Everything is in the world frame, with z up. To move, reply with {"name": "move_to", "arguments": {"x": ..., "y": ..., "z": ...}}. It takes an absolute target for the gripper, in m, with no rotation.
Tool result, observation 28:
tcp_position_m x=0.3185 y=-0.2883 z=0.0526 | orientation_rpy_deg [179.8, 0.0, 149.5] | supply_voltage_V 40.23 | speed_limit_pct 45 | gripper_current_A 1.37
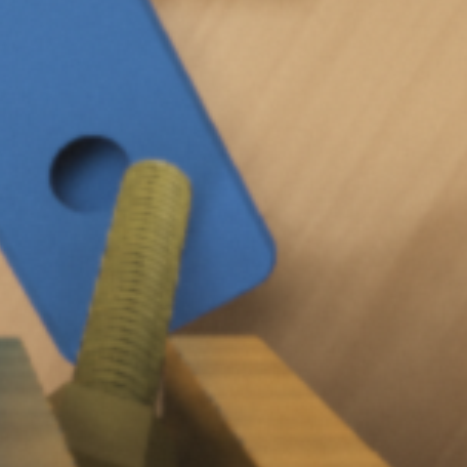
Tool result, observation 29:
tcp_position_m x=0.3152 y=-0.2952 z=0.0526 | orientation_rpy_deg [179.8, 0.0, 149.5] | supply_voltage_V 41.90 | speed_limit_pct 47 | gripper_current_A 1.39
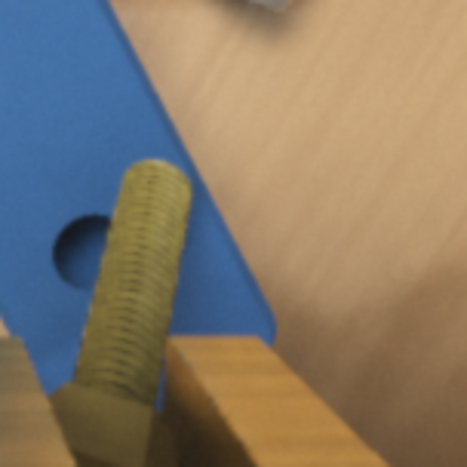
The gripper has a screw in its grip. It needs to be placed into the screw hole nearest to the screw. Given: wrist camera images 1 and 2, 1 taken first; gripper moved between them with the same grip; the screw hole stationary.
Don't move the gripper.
{"name": "move_to", "arguments": {"x": 0.3152, "y": -0.2952, "z": 0.0526}}
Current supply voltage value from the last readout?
41.90 V
